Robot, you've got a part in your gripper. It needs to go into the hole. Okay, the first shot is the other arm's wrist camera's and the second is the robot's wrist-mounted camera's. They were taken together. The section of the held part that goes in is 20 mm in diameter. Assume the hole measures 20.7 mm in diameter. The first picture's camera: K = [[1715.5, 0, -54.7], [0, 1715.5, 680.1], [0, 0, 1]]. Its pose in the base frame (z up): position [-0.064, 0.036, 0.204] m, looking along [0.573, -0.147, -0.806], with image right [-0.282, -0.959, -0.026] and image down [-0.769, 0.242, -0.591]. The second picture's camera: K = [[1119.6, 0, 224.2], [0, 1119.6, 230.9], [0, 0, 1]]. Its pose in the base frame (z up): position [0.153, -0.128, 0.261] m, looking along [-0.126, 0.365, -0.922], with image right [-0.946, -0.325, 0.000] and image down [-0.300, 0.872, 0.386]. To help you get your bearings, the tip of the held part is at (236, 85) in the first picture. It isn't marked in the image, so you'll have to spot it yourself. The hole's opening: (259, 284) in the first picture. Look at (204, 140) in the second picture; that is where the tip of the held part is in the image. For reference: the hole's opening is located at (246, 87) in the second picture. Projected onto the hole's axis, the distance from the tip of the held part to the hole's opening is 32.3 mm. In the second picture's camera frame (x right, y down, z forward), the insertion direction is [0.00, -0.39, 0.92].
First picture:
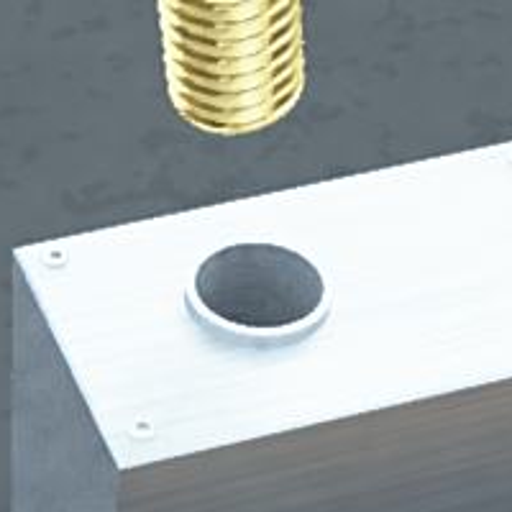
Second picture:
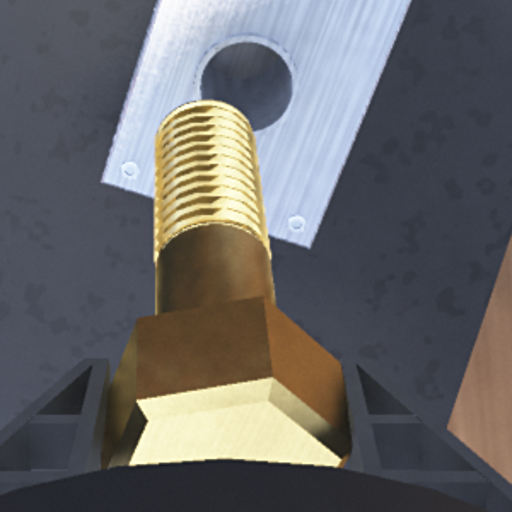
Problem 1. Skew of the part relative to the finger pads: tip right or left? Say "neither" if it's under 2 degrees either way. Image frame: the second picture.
left
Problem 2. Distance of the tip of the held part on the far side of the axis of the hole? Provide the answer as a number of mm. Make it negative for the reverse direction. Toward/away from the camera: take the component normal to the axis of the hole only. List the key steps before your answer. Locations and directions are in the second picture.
The second picture: tip at (204, 140), hole at (246, 87)
The first picture: tip at (236, 85), hole at (259, 284)
Let g be the gap along the axis, d the offset away from the second picture's camera, and s the offset to the right in the second picture
s ≈ -8.7 mm
In the second picture it looks 9.7 mm out along the axis: 0.27 g + 0.96 d + 0.06 s = 9.7
In the first picture it looks 27.6 mm out along the axis: 0.76 g - 0.48 d - 0.43 s = 27.6
Solving: g = 32.4 mm, d = 1.5 mm
So: +1.5
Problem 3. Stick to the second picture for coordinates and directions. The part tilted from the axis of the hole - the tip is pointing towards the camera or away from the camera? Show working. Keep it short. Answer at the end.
If it were straight, the part would be seen about 18° from end-on
It's seen about 33° from end-on
Its back end leans 33 - 18 = 15° away from the camera, so its tip points towards the camera
So: towards
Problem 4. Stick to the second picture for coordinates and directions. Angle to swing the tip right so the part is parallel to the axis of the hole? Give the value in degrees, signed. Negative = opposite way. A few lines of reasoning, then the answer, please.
Tip at (204, 140)
50 mm back along its center line: (216, 310)
If it were straight, that would be at (199, 241)
The difference has a component of 15.5 px right
At about 6.35 px/mm, that's 15.5 / 6.35 = 2.4 mm
Its back end leans asin(2.4 / 50) = 3° that way, so its tip points left
So: +3
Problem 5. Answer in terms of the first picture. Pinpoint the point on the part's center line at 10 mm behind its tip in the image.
(233, 33)
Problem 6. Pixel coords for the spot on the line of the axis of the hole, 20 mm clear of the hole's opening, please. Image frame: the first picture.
(275, 180)
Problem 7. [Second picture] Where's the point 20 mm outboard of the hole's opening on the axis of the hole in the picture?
(248, 113)
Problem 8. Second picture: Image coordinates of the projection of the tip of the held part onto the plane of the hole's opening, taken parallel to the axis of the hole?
(207, 95)
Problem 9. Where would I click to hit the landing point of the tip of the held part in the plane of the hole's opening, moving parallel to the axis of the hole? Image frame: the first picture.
(214, 259)
